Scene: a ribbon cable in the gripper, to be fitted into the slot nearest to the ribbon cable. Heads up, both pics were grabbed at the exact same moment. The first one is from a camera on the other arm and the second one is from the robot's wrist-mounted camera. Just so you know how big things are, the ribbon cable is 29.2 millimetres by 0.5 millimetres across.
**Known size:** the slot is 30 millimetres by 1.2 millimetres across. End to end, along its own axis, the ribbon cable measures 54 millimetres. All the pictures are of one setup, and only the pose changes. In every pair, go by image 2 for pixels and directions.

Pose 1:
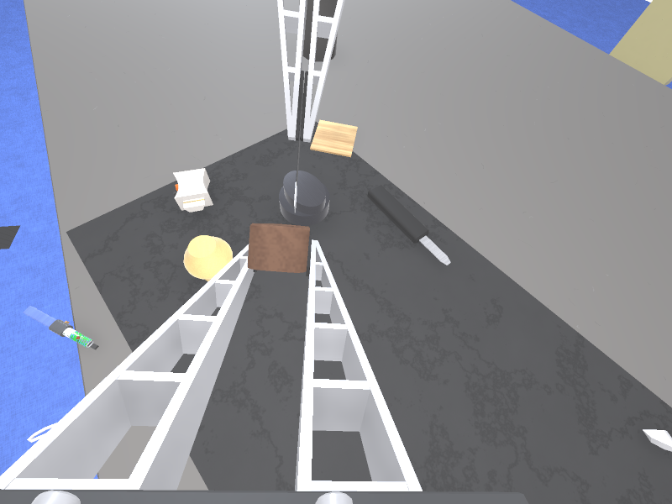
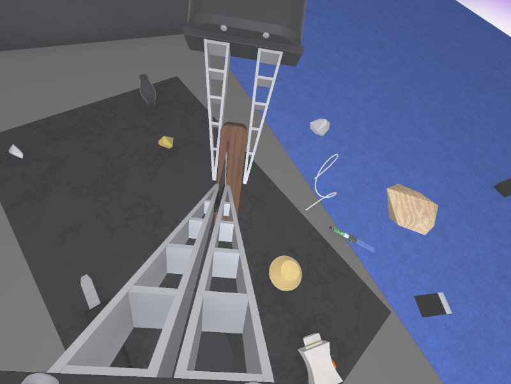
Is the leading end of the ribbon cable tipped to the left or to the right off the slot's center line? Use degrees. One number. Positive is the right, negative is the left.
-2
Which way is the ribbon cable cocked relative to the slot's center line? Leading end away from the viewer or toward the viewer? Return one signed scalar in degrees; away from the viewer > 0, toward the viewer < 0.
-3
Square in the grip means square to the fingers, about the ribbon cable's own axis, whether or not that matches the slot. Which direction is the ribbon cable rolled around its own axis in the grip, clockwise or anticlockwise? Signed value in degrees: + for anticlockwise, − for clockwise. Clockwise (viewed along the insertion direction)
+2
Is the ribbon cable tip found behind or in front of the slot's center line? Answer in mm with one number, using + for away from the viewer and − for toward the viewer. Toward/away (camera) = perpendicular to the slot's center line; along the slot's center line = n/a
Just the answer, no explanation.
+6.1
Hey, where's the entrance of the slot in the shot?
(226, 159)
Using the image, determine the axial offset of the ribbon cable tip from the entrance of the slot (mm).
7.5 mm

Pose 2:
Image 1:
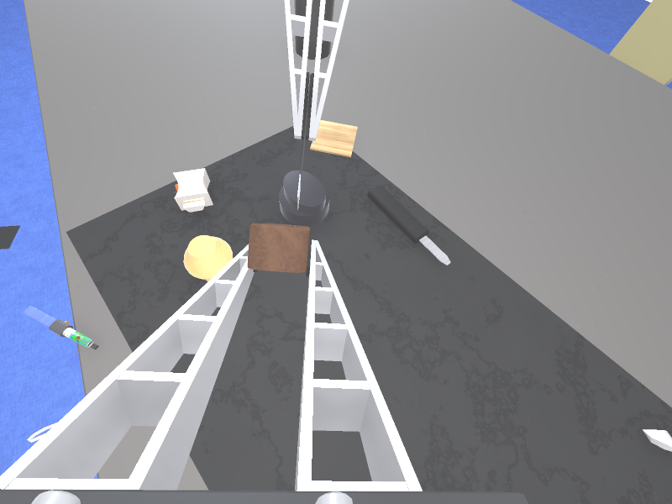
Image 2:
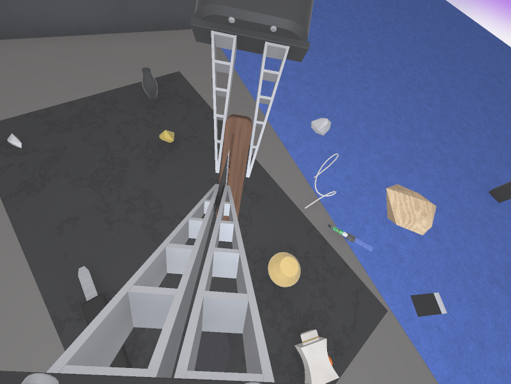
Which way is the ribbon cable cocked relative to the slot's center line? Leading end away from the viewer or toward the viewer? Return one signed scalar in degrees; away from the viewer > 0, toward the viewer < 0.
-8
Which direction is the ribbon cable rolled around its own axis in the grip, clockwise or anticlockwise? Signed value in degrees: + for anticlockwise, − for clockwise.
0
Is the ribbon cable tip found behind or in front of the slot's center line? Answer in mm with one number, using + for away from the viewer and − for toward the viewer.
+10.1
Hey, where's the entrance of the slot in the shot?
(231, 151)
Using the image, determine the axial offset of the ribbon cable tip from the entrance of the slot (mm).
10.3 mm

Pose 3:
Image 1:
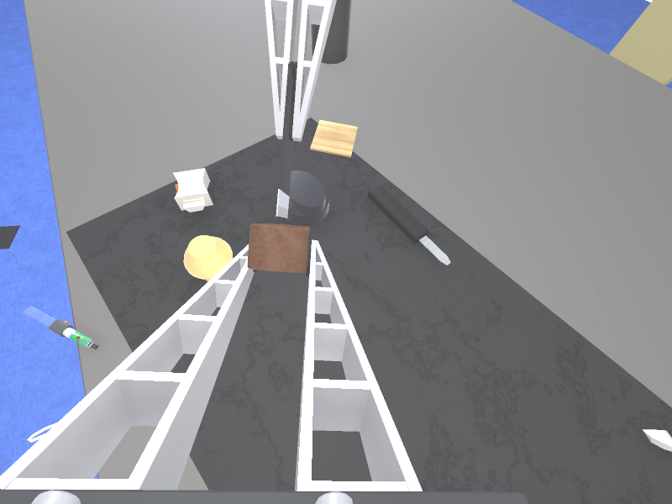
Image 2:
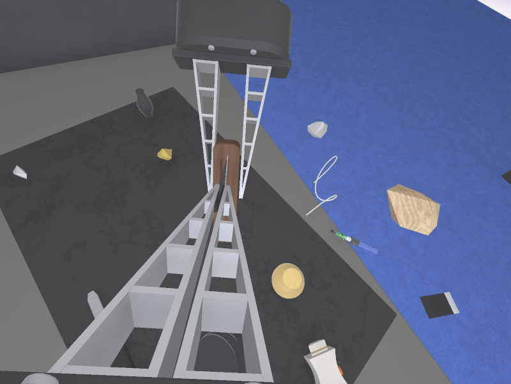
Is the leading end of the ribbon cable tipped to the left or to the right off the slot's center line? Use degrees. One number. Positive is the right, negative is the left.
0
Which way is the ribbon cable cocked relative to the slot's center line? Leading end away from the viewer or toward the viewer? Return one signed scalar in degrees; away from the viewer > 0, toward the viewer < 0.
0
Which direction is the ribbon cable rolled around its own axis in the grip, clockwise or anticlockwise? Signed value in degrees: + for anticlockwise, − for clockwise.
0
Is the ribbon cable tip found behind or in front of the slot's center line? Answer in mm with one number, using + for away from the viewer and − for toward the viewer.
-6.7
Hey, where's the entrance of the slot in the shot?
(221, 176)
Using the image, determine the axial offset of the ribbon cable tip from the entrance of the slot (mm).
3.4 mm
